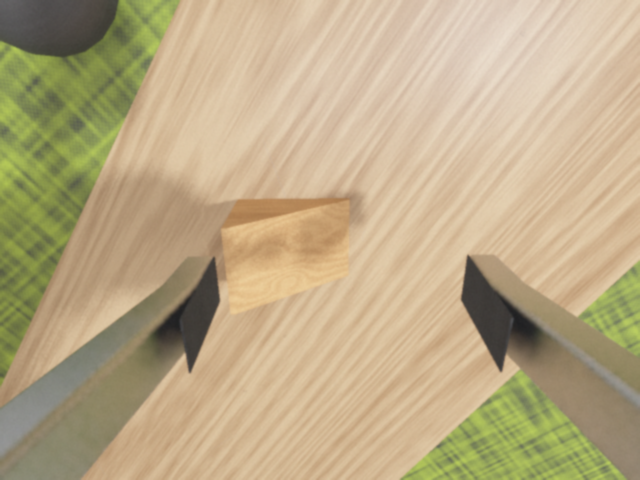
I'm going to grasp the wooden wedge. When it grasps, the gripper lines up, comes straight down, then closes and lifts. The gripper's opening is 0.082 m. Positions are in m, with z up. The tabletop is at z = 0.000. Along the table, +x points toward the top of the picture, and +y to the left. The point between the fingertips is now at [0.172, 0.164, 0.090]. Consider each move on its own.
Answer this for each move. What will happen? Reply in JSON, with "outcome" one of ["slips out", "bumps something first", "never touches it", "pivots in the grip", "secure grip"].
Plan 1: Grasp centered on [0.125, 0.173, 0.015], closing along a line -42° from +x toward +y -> {"outcome": "slips out"}
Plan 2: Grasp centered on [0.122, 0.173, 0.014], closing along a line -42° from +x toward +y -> {"outcome": "slips out"}
